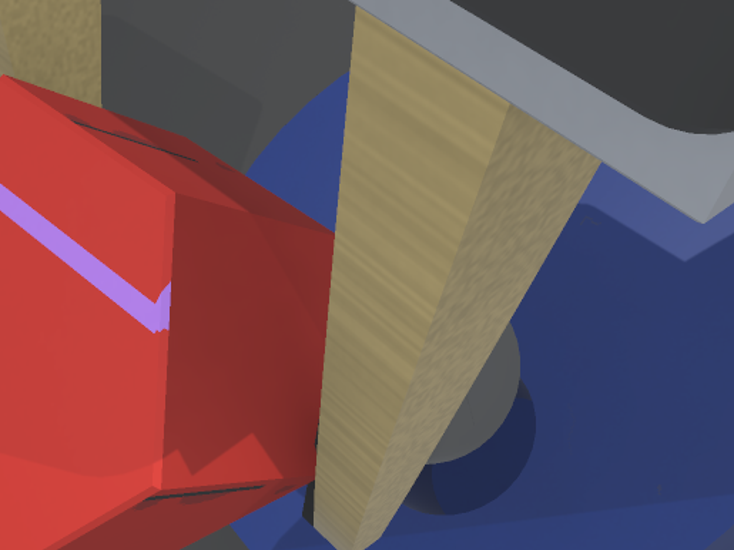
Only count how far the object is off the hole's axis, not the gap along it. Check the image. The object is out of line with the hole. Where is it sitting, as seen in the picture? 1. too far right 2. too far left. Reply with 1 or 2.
1
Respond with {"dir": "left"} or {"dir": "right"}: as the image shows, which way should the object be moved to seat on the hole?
{"dir": "left"}
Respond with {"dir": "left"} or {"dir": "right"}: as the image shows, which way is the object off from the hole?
{"dir": "right"}
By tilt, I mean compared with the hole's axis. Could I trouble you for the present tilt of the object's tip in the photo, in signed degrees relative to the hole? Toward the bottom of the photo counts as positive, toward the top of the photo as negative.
-12°
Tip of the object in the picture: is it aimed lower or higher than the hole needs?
higher
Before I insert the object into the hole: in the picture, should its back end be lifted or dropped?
Lifted
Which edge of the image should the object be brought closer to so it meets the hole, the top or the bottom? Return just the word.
bottom
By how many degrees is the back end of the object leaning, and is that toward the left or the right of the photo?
6°, toward the left.
